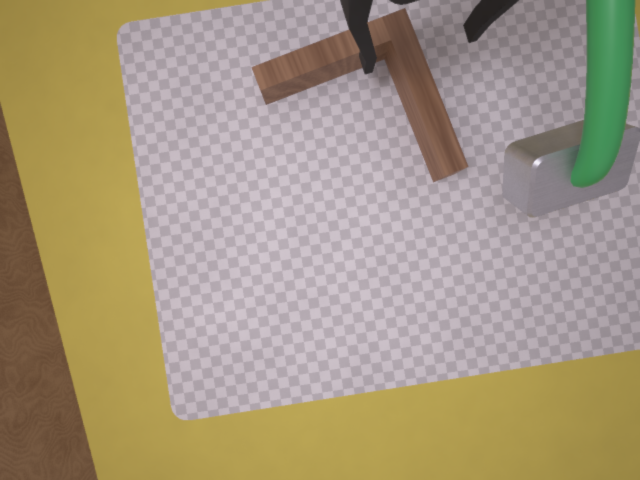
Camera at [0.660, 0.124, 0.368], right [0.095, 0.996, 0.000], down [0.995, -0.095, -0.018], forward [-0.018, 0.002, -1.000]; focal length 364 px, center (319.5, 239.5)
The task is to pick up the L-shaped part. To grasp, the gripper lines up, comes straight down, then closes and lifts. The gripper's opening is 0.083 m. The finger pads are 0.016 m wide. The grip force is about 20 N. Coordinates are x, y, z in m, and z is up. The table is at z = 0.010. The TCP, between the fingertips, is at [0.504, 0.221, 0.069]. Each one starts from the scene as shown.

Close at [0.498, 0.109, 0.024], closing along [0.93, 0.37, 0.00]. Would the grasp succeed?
Yes.

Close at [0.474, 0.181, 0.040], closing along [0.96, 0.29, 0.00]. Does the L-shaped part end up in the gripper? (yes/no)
yes

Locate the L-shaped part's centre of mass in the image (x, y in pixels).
[375, 82]

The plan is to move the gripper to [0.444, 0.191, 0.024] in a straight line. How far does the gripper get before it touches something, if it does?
About 0.045 m

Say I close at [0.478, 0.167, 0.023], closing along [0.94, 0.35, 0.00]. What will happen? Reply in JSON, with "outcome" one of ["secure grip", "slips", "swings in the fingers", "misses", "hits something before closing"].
{"outcome": "secure grip"}

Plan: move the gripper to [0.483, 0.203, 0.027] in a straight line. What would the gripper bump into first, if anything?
The L-shaped part
